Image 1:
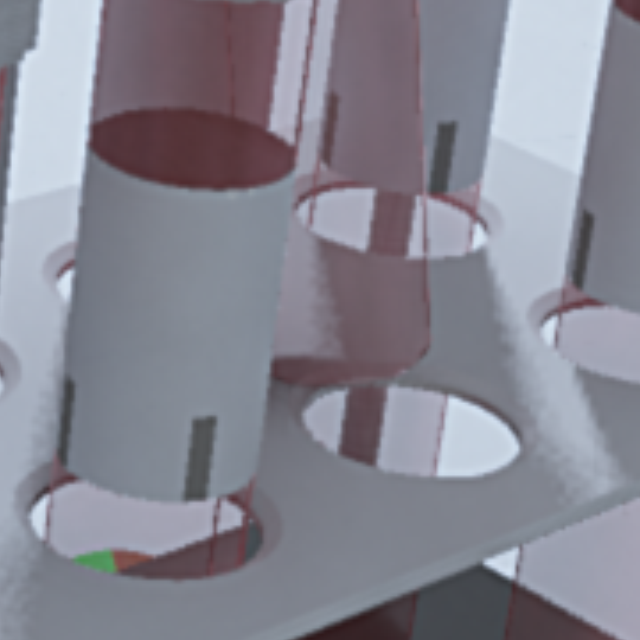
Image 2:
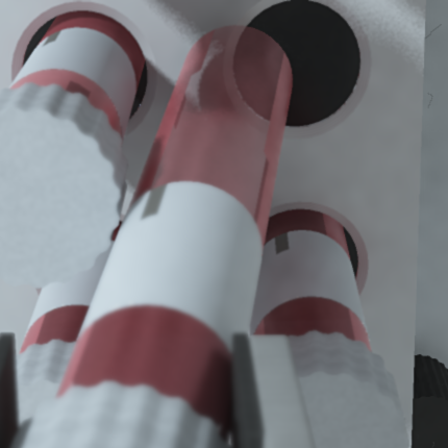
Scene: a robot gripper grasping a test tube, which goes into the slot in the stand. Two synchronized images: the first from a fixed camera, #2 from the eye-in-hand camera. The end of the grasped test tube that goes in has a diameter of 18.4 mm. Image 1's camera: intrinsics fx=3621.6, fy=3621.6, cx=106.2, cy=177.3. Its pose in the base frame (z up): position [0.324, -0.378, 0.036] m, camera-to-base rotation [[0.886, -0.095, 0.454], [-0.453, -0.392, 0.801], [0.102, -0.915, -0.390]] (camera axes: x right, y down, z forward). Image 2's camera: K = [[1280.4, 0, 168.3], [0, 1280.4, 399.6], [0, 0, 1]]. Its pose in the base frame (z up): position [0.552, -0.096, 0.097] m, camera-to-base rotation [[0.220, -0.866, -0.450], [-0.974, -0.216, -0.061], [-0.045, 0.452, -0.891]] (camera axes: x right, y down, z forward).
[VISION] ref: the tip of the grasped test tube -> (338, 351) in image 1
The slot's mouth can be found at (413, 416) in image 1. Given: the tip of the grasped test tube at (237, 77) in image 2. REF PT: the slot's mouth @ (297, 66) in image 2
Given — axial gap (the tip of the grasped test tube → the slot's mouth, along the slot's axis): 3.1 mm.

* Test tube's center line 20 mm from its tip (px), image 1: (329, 166)
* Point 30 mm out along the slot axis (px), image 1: (456, 134)
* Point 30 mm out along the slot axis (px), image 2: (306, 111)
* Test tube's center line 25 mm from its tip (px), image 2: (220, 138)
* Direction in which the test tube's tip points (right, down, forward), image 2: [0.14, -0.57, 0.81]
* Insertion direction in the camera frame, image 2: [0.04, -0.45, 0.89]
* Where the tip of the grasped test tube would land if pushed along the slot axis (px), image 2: (237, 73)
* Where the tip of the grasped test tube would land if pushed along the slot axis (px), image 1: (334, 379)
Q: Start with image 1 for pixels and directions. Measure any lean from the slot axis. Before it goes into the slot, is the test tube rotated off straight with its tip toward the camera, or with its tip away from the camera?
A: It's rotated with its tip away from the camera.
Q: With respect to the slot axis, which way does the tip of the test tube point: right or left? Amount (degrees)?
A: 9.6° right
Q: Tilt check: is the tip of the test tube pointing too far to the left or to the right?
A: right
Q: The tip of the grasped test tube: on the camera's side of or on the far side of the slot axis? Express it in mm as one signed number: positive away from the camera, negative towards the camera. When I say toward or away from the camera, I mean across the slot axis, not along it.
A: 6
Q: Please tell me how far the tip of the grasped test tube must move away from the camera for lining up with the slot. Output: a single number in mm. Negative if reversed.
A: -6
